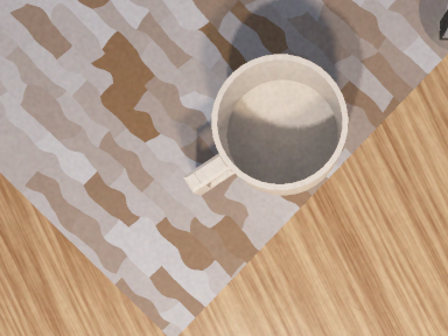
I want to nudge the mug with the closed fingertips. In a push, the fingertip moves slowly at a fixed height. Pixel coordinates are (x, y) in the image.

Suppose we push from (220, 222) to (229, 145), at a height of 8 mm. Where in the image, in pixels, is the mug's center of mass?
(274, 134)

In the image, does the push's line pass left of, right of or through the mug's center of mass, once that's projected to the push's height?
Left of it

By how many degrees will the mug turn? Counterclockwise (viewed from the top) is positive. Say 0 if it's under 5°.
-35
